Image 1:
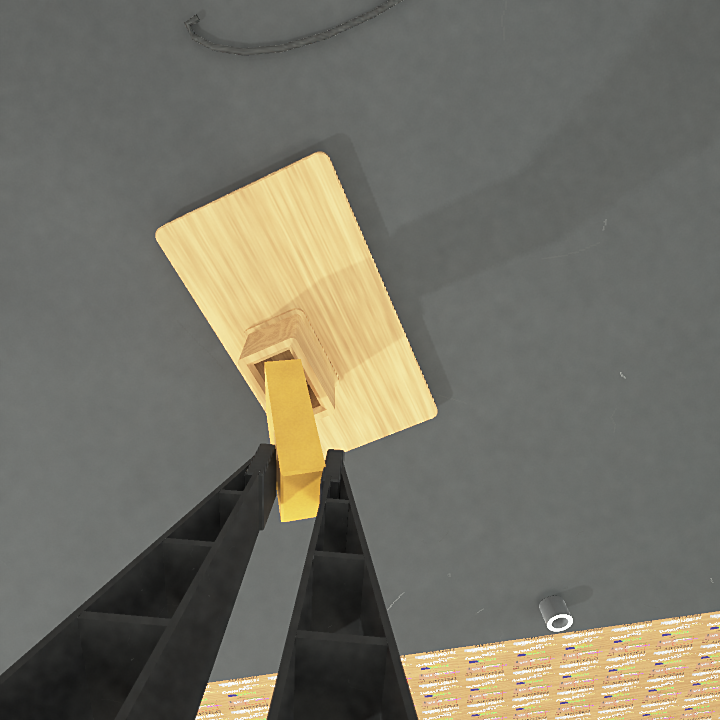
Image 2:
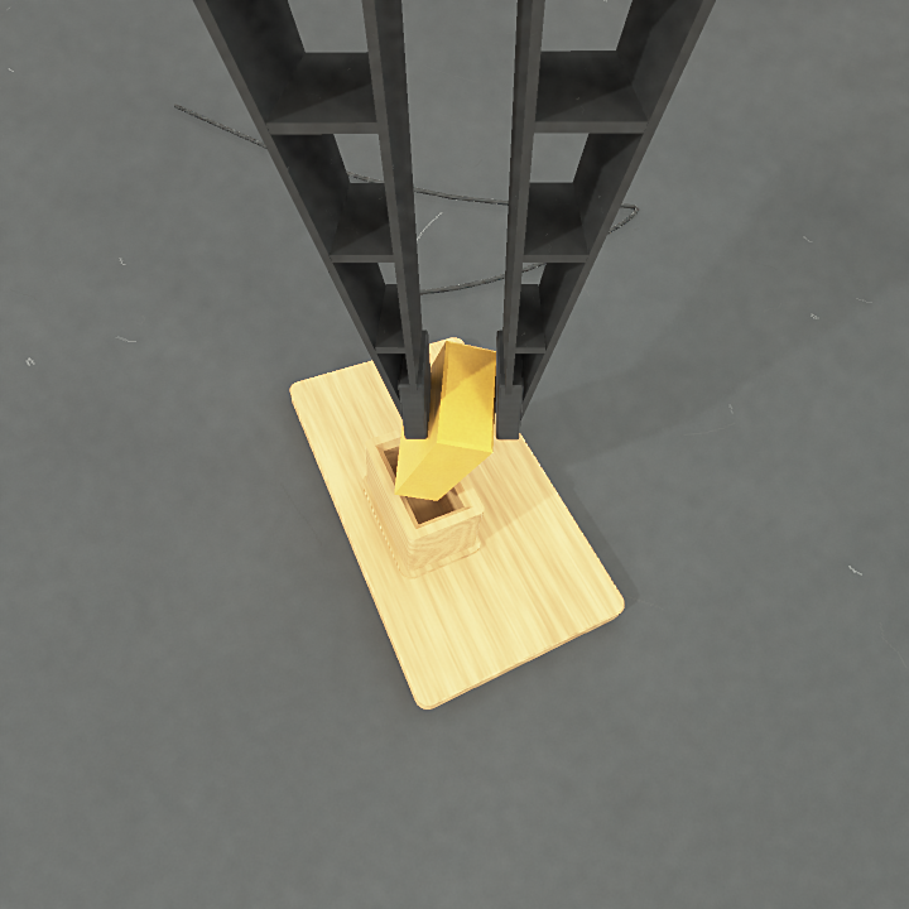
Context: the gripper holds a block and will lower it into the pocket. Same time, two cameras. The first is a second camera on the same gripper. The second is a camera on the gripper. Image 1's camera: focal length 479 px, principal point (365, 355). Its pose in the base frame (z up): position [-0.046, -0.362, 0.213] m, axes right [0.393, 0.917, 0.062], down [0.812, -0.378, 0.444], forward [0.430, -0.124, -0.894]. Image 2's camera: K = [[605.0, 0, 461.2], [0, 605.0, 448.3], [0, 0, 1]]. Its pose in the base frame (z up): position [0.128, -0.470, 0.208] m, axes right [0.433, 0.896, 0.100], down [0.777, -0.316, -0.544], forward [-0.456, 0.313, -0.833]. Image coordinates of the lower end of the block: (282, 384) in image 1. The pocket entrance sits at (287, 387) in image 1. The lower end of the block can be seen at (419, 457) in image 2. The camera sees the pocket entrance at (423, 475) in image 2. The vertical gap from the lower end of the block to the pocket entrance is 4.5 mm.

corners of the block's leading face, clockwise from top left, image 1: (266, 362), (298, 359), (297, 405), (267, 408)
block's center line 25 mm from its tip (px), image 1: (290, 430)
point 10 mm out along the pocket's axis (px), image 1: (285, 400)
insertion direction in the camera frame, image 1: [-0.06, -0.44, 0.89]
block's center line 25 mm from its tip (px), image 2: (439, 432)
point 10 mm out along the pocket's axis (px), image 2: (424, 459)
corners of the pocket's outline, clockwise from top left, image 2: (383, 448), (427, 433), (465, 504), (418, 521)
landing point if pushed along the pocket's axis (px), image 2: (418, 464)
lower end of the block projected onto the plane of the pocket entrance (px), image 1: (283, 379)
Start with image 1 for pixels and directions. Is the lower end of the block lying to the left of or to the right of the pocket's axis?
left
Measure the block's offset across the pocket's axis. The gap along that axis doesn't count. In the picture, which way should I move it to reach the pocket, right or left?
right
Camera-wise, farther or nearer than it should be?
Nearer
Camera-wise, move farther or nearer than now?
Farther
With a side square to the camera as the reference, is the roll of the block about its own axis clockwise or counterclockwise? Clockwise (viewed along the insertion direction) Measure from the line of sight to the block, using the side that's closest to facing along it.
clockwise
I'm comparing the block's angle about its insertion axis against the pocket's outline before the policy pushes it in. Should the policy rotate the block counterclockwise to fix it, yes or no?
Yes.
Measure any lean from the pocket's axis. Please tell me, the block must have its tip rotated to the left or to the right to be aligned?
To the right.
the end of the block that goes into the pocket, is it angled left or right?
left
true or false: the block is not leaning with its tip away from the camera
true
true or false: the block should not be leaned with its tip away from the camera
false
